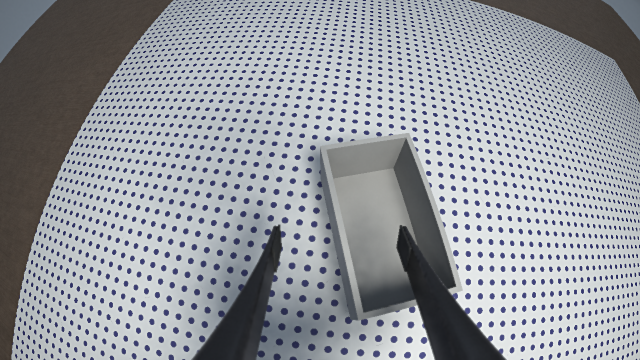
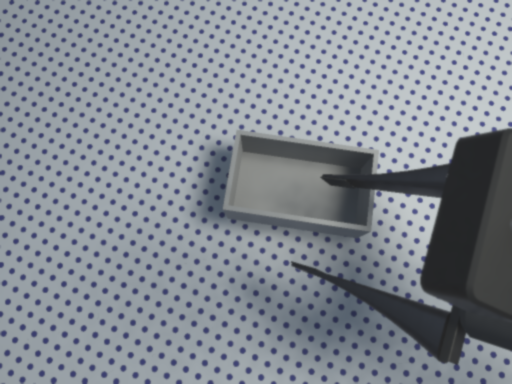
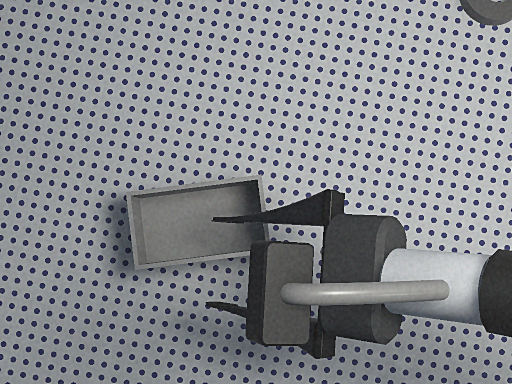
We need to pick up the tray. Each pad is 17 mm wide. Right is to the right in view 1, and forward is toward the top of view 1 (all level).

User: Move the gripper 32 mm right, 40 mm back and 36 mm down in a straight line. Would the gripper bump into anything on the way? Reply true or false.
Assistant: true
